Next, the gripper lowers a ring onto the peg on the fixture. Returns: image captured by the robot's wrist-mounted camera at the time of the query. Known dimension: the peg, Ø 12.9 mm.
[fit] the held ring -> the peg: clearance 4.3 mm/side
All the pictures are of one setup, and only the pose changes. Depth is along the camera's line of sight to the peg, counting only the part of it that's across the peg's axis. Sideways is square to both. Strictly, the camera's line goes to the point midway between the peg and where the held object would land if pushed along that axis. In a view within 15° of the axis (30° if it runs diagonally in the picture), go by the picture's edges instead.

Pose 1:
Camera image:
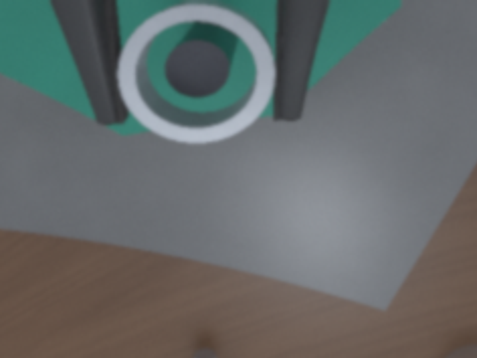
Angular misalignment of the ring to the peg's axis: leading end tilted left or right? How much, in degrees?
Left, 0.1°
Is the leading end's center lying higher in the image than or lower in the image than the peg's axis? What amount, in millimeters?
Higher, 1.5 mm
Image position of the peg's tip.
[196, 69]
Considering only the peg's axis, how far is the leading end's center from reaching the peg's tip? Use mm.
Hard to tell from nearly end-on: about 0 to 11 mm. A look from the side would help.

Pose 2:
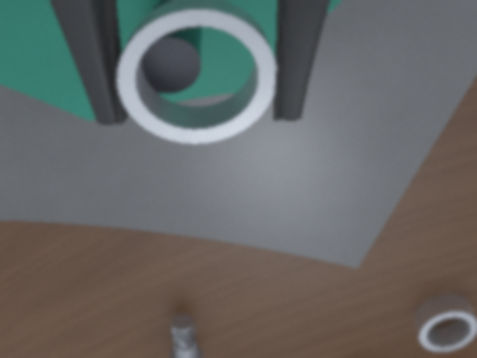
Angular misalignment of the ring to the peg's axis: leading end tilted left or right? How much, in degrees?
0.0°
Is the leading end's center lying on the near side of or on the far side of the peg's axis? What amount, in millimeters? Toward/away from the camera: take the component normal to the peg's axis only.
Near side, 2.1 mm
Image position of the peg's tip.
[167, 66]
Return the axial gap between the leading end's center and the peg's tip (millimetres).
0.7 mm

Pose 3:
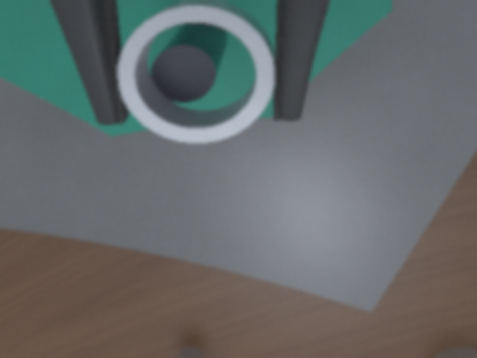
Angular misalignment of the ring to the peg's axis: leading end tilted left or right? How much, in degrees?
Right, 1.2°
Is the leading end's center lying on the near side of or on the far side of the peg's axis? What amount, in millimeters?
Near side, 4.1 mm
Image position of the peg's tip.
[182, 74]
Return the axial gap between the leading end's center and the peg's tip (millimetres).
0.5 mm

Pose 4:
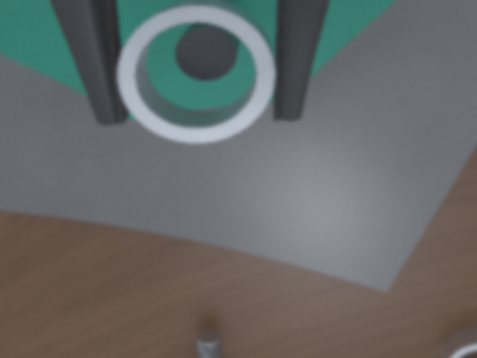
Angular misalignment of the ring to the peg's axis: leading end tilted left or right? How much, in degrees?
0.0°
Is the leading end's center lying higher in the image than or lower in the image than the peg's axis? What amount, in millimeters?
0.0 mm
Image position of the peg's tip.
[205, 54]
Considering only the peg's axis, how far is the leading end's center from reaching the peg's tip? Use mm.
Hard to tell from nearly end-on: about 6 to 19 mm. A look from the side would help.
